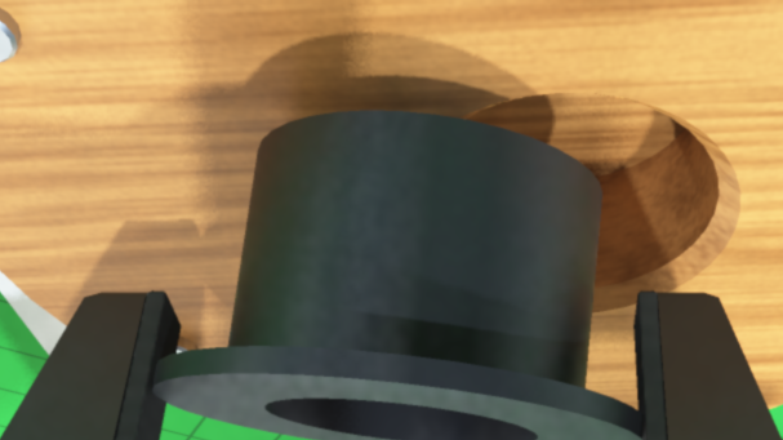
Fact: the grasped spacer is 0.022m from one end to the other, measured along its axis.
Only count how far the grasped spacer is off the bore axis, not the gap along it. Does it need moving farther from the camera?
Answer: Yes.

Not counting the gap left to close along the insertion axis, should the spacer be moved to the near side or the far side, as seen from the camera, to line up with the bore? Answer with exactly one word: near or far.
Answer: far

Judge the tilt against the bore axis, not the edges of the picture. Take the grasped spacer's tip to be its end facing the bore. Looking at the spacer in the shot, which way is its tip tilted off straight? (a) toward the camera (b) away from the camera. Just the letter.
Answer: a

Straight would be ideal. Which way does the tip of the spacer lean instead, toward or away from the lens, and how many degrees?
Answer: Toward the lens, 20°

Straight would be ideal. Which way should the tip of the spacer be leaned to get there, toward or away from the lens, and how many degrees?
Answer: Away from the lens, 20°

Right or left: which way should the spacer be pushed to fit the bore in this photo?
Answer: It should be pushed to the right.

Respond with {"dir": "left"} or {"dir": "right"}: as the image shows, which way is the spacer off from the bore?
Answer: {"dir": "left"}

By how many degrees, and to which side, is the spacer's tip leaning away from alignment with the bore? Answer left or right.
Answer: 5 degrees, right

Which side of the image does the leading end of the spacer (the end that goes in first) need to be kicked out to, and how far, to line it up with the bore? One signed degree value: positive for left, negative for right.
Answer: 5°
